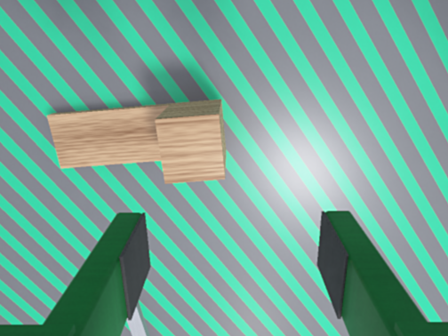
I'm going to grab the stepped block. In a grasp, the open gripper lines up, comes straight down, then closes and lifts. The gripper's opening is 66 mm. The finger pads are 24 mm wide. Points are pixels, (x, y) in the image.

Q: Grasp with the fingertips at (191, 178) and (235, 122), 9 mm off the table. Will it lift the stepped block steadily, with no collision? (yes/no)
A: no
